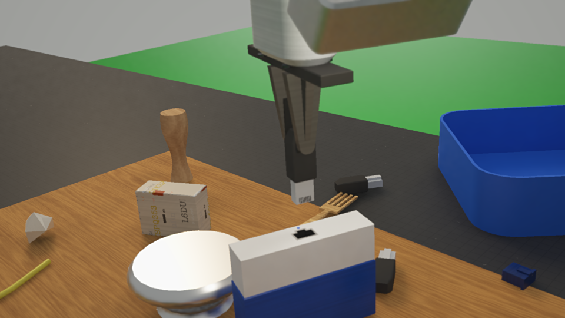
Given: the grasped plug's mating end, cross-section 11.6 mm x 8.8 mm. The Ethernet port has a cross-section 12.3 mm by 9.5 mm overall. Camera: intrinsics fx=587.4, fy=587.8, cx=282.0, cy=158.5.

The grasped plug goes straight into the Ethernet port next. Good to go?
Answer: Yes. It's lined up and straight, so guide it straight in.
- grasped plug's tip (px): [302, 200]
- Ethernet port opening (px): [304, 234]
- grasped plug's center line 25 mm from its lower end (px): [300, 161]
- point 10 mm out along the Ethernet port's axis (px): [303, 219]
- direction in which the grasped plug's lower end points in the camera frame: [0.06, 0.93, 0.37]
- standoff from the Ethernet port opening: 22.4 mm
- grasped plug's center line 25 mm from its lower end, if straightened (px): [300, 161]
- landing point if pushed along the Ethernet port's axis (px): [304, 234]
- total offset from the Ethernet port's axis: 0.2 mm
